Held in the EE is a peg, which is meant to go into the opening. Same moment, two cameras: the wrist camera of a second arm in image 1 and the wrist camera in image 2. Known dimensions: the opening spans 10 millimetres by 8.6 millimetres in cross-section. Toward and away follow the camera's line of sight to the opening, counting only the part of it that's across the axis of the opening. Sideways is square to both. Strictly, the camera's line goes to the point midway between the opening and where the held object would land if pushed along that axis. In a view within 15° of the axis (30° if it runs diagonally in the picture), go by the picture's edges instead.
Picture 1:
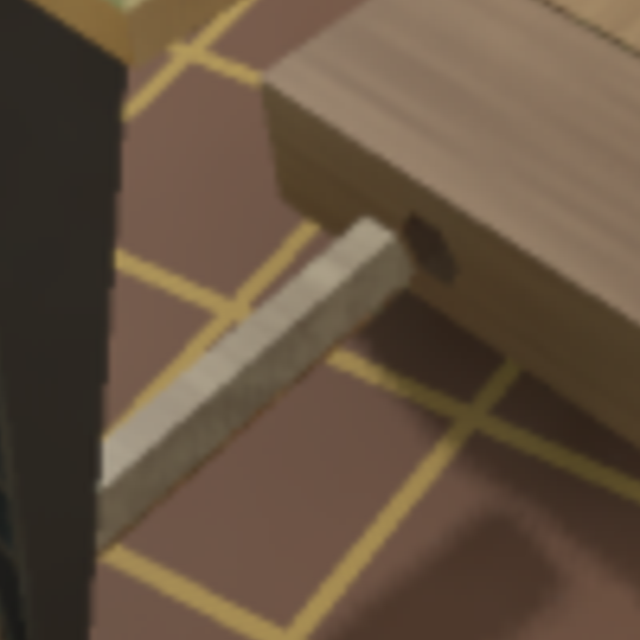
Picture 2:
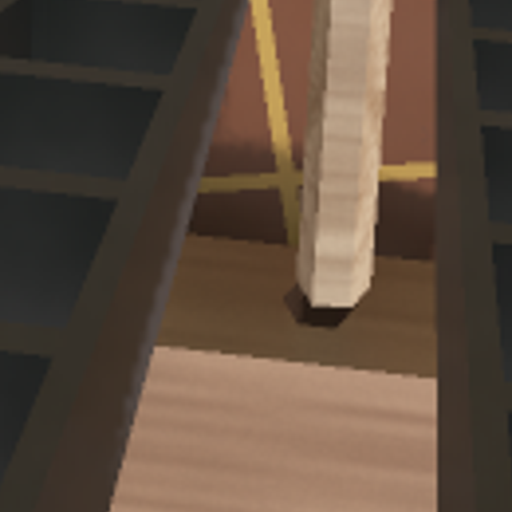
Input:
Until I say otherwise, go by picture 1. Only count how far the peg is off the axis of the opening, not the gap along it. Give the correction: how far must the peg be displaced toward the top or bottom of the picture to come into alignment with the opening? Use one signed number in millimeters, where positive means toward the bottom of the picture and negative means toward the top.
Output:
+2.7 mm
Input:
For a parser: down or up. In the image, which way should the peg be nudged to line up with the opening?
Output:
down
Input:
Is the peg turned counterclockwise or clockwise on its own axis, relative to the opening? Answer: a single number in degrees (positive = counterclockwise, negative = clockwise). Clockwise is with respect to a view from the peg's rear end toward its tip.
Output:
0
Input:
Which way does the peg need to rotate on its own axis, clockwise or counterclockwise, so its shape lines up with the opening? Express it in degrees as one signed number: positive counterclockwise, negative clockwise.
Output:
0
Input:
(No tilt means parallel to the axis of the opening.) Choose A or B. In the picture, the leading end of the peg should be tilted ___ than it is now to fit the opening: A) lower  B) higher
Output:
A
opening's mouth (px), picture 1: (430, 249)
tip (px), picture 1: (386, 252)
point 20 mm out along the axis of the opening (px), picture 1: (300, 350)
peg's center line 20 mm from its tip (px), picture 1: (258, 363)
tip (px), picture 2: (333, 283)
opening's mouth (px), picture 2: (319, 301)
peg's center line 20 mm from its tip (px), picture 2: (343, 142)
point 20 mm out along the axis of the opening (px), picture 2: (331, 170)
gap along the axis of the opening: 0.51 cm
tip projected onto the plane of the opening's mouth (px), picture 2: (330, 316)
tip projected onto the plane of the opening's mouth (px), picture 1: (418, 227)
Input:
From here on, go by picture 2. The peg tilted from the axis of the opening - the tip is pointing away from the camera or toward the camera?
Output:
toward
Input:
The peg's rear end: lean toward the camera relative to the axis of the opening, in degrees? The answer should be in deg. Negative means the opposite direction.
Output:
-3
